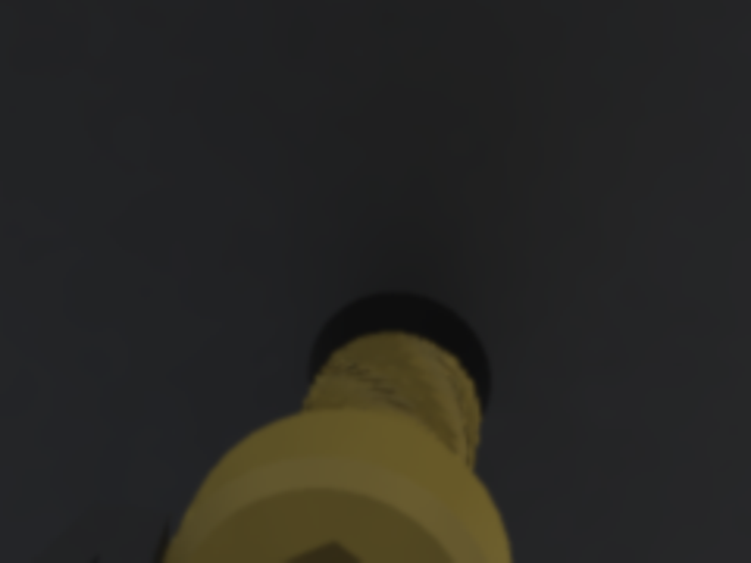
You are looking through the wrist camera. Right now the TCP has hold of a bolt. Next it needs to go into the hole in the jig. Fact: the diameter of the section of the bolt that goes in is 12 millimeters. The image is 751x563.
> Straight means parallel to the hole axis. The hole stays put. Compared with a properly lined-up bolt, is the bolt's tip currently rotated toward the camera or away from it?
The tip is rotated 9° away from the camera.
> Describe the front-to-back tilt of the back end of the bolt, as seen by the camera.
Leaning toward the camera
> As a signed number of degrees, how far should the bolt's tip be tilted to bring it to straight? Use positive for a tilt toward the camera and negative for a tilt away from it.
+9°
